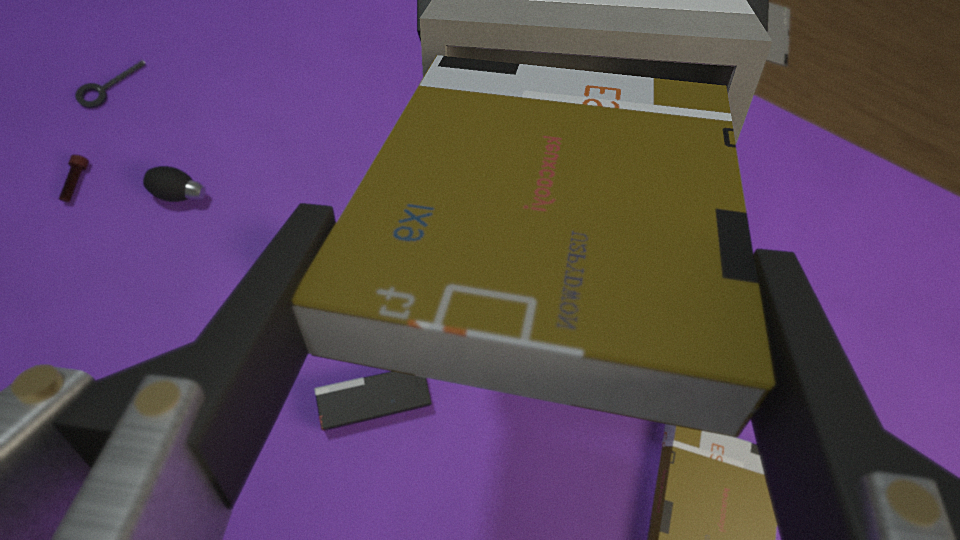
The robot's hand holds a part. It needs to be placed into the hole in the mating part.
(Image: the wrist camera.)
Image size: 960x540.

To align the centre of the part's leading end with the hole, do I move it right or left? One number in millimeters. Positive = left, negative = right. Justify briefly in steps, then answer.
Leading end at (572,96), hole at (582,87)
Gap along the axis ≈ 5.6 mm
Pushed straight in, it lands at (573,86)
Its miss has a component of 9.7 px left
Scale that way ≈ 4.01 px/mm
Offset = 9.7 / 4.01 = 2.4 mm
Final answer: -2.4

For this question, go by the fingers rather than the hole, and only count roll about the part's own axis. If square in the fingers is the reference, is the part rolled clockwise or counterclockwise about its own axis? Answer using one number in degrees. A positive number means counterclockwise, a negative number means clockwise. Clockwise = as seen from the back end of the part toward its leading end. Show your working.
Across its leading end, its midline runs from (439,81) to (715,112)
Square in the fingers, that would run from (439,81) to (715,112)
So it's rolled about 0°
Final answer: 0

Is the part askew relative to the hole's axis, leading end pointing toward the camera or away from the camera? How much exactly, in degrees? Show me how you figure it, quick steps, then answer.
If it were straight, the part would be seen about 25° from end-on
It's seen about 29° from end-on
Its back end leans 29 - 25 = 4° away from the camera, so its leading end points toward the camera
Final answer: Toward, 4 deg

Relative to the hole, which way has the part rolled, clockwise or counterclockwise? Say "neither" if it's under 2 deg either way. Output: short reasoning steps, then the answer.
Across its leading end, its midline runs from (439,81) to (715,112)
Matched to the hole, that would run from (439,81) to (715,112)
So it's rolled about 0°
Final answer: neither

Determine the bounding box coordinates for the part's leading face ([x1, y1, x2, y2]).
[438, 56, 724, 136]

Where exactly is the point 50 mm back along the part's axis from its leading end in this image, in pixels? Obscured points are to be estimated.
(544,229)

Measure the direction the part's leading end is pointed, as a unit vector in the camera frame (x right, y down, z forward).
[0.22, -0.70, 0.68]

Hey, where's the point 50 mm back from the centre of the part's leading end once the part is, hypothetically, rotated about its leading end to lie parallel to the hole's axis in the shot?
(566,216)

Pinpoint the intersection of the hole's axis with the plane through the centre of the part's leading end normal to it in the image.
(582,96)

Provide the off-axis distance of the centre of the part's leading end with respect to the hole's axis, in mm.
2.4 mm
